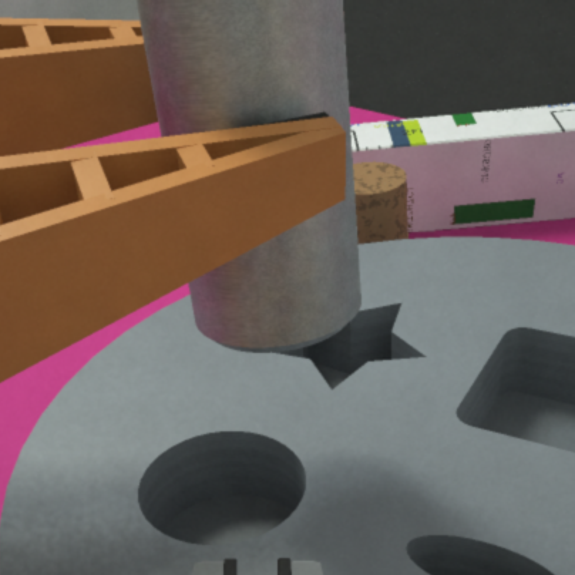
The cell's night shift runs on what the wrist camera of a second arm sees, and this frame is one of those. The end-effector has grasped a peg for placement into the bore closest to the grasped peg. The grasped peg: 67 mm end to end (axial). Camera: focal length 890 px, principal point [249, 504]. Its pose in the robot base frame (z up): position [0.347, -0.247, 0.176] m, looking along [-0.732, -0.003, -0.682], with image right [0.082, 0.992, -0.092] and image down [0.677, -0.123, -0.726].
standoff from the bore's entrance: 31 mm
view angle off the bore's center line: 49°
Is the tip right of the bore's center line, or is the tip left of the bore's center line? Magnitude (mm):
right, 14 mm
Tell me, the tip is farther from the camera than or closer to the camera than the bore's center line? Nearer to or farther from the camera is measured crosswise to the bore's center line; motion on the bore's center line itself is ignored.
farther
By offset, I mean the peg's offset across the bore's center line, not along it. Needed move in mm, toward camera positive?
7 mm
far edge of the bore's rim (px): [217, 431]
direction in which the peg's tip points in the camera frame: [0.13, 0.80, 0.59]
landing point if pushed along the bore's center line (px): [289, 452]
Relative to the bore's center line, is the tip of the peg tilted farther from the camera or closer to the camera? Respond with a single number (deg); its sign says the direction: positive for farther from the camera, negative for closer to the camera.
-7
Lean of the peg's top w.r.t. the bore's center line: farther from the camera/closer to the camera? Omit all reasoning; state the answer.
farther
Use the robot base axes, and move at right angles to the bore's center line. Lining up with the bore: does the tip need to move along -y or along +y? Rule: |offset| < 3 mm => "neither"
-y
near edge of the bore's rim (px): [225, 544]
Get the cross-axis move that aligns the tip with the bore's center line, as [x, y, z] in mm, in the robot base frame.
[6.9, -14.3, 0.0]
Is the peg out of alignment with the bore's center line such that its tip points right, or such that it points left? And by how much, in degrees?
right, 2°
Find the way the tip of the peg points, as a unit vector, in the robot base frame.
[0.12, 0.03, -0.99]
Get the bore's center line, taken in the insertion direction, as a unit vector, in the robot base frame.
[0.00, 0.00, -1.00]
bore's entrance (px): [221, 484]
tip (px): [279, 318]
